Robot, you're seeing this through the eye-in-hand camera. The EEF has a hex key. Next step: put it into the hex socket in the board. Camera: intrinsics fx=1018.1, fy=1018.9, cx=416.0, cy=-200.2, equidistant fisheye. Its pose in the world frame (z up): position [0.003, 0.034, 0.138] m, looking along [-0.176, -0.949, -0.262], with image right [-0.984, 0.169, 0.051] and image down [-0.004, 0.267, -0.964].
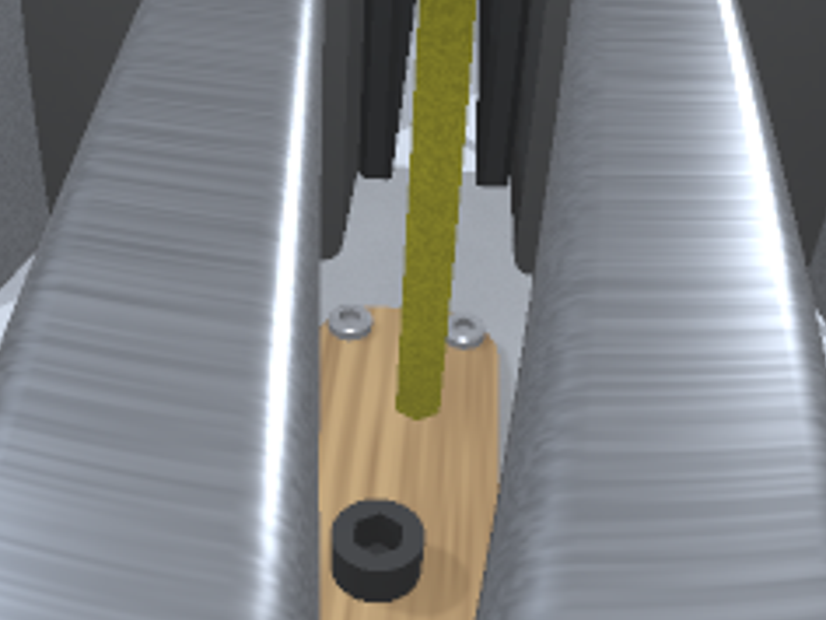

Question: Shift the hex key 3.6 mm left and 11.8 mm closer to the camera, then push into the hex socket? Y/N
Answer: Yes. It's already straight, so go ahead.
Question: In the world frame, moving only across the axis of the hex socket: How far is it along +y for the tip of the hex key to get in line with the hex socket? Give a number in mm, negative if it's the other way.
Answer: 10.8
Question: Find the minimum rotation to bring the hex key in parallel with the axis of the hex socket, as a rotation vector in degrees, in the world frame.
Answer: [0, 0, 0]
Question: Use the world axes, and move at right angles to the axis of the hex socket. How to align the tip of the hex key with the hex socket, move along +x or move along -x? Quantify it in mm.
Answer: +x, 6.0 mm
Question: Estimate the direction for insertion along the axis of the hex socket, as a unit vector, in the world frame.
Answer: [0.00, 0.00, -1.00]
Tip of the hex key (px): (418, 405)
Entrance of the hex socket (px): (378, 534)
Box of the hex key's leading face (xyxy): [395, 388, 440, 422]
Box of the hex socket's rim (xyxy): [352, 514, 402, 554]
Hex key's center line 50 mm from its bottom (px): (444, 47)
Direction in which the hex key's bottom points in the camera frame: [-0.05, 0.96, 0.26]
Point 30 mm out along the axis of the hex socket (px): (386, 373)
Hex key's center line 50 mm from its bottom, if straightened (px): (445, 46)
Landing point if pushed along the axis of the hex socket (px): (413, 462)
